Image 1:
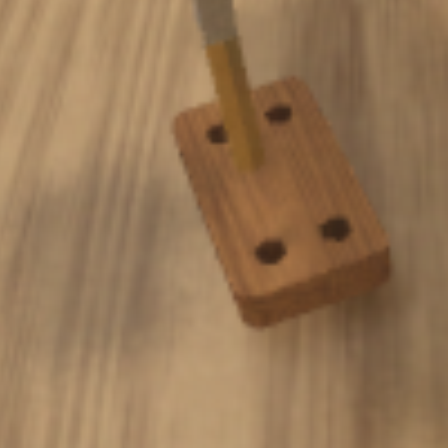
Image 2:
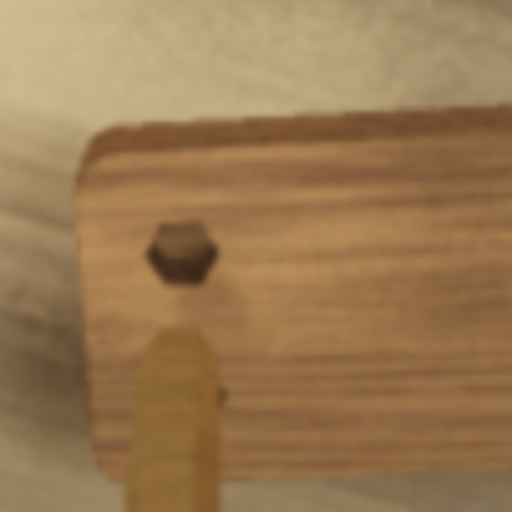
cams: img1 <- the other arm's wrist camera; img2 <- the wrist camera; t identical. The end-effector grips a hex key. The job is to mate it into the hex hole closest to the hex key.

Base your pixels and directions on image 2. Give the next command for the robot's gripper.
It's lined up and straight, so slide it straight in.
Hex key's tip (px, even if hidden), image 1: [249, 162]
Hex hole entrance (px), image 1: [270, 251]
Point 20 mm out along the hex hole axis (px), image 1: [257, 196]
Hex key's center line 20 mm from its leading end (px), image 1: [234, 97]
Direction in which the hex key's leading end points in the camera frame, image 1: [0.04, 0.63, 0.78]
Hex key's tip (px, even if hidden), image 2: [179, 358]
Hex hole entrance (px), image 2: [182, 254]
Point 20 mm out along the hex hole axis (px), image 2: [179, 316]
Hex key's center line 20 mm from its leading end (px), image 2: [174, 442]
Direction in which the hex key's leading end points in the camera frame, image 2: [0.00, -0.23, 0.97]
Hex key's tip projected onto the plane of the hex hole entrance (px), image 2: [184, 255]
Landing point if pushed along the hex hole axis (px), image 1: [270, 250]
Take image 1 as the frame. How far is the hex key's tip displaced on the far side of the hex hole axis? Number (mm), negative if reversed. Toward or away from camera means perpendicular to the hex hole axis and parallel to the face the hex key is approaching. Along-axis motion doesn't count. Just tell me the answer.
0.2
